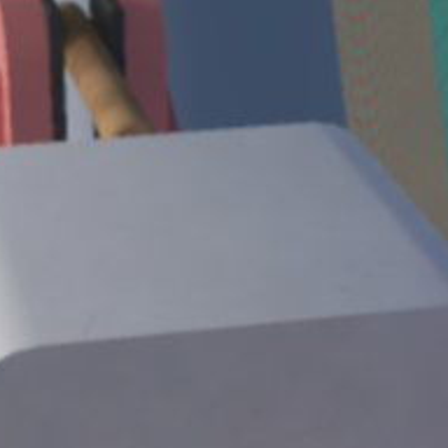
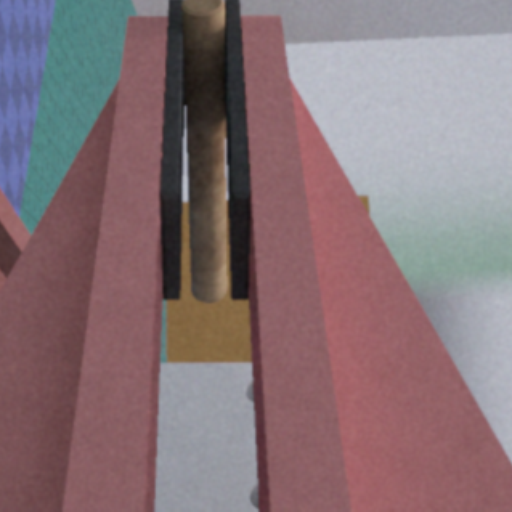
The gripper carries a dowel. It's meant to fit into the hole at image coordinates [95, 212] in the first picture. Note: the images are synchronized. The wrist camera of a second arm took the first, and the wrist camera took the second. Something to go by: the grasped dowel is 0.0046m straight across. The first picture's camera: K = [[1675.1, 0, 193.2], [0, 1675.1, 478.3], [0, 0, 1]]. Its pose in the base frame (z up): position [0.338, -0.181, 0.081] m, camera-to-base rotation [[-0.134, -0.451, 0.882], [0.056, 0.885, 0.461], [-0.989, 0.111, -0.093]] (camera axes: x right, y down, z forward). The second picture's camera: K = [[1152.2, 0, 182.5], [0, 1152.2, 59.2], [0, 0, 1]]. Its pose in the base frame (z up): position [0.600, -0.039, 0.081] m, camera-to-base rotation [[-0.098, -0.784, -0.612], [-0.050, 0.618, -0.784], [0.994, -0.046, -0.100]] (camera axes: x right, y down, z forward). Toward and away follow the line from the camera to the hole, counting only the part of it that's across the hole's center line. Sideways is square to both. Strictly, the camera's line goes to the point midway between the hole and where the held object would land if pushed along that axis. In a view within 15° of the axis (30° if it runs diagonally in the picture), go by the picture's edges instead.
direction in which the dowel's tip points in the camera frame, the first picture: [0.20, 0.49, -0.85]
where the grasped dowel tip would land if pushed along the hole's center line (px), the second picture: [209, 415]
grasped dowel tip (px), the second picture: [209, 291]
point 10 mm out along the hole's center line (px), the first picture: [74, 164]
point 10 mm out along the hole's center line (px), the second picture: [263, 342]
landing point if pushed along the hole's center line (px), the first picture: [193, 257]
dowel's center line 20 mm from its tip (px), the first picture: [100, 83]
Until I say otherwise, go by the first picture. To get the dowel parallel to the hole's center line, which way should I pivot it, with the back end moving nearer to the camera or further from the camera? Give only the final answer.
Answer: nearer
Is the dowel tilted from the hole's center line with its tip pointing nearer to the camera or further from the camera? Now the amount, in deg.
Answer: 2° nearer
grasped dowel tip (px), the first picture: [135, 147]
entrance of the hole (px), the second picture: [261, 390]
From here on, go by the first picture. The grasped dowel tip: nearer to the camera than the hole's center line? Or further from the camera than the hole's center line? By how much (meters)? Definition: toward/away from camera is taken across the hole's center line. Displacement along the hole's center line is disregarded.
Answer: 0.007 m further
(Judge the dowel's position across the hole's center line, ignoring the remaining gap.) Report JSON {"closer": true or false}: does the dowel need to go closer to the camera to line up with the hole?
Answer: {"closer": true}
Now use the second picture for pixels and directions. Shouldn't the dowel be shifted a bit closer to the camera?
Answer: No
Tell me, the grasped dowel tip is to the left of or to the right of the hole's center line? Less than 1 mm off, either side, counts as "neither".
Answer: left
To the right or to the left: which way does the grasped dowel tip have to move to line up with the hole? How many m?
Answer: 0.007 m right
